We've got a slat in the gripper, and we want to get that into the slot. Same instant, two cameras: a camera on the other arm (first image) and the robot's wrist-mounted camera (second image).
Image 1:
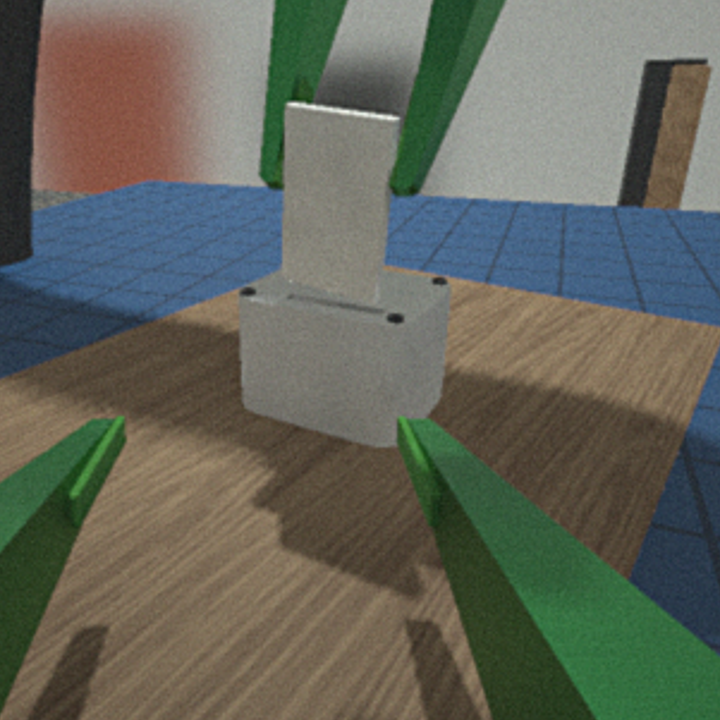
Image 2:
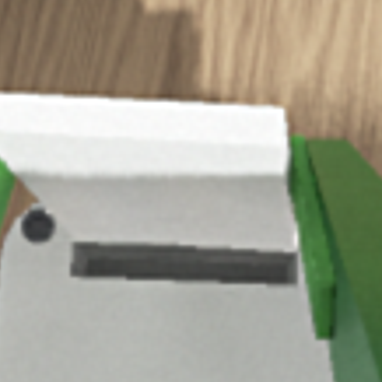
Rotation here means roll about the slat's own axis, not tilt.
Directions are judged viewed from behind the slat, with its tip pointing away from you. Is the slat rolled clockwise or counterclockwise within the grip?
Clockwise

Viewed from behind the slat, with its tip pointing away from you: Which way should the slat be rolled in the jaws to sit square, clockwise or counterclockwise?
Counterclockwise

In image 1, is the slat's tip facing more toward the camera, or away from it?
Away

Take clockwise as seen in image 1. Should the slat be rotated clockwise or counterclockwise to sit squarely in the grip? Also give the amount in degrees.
Counterclockwise, 5°
